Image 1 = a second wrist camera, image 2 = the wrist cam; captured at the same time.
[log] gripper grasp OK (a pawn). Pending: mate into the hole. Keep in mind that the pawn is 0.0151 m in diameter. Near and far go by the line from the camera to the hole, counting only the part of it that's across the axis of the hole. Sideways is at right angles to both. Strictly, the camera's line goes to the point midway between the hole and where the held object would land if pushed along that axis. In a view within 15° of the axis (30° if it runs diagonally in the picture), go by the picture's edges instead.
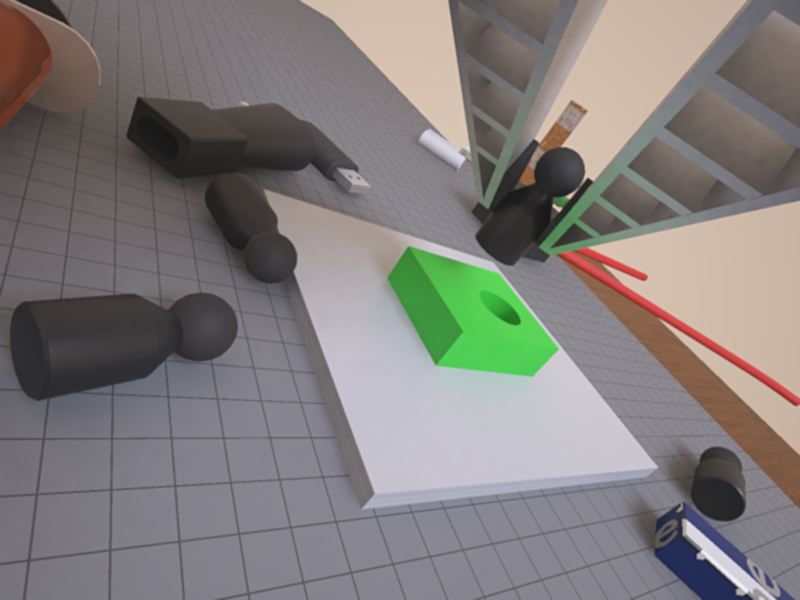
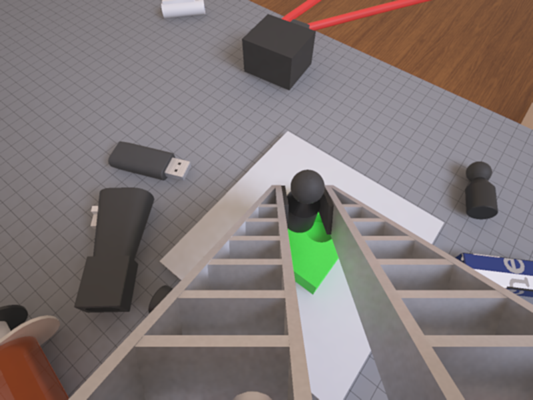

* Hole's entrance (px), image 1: [500, 307]
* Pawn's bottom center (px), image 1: [494, 250]
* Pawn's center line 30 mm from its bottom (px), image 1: [562, 168]
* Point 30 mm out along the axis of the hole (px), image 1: [563, 232]
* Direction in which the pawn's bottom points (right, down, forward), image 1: [-0.54, 0.70, 0.46]
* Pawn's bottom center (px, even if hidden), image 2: [298, 218]
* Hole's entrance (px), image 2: [320, 228]
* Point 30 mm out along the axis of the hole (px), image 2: [330, 198]
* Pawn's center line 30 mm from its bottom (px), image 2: [307, 184]
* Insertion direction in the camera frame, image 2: [0.00, 0.50, 0.87]
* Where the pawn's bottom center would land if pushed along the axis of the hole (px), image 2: [296, 231]
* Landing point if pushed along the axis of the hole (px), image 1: [467, 284]
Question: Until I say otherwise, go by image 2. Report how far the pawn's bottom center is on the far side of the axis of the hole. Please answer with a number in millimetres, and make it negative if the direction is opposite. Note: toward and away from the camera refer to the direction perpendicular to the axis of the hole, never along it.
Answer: -5.3
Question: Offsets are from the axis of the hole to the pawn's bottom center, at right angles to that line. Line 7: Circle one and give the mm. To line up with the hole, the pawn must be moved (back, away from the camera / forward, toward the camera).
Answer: Back, away from the camera, 5.3 mm
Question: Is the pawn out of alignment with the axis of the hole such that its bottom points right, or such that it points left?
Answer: Left
